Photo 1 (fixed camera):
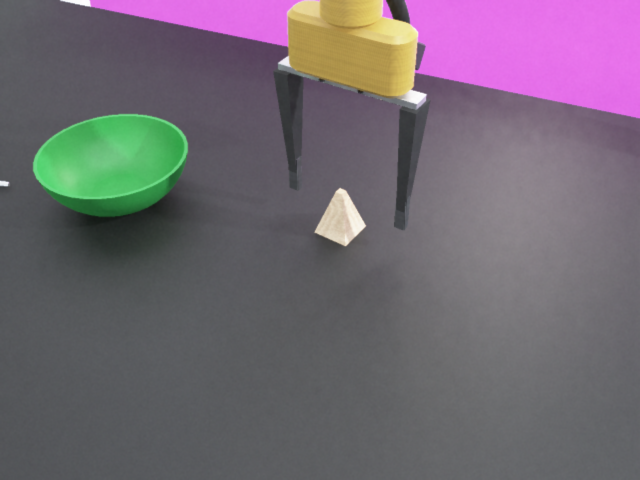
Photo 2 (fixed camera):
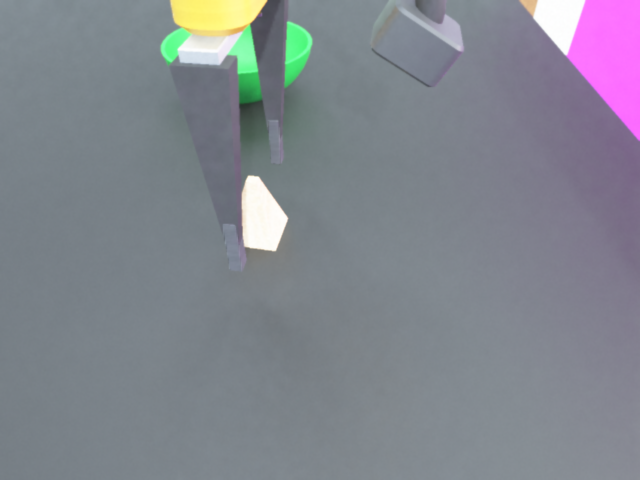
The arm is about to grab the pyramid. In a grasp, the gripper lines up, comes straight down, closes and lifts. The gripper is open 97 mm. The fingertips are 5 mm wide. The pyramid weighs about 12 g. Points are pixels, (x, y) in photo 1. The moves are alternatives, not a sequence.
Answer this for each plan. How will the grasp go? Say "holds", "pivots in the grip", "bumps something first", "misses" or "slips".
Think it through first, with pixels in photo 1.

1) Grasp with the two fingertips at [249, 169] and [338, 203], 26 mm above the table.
Way in: a finger hits the pyramid at [337, 191].
Answer: bumps something first

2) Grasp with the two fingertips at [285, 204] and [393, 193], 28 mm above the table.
Way in: clear.
The fingers overlap it by 8 mm from their tips.
They meet a corner or a slope.
That's too steep for friction to hold.
Answer: slips

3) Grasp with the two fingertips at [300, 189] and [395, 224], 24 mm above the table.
Way in: clear.
The fingers overlap it by 18 mm from their tips.
Width at the pads: 17 mm
Once gripped, the pads press on it about 20° from head-on.
Weight: about 12 g
Center of mass: [340, 218], 5 mm horizontally from the middle of where it's gripped
The pads can hold that.
Answer: holds
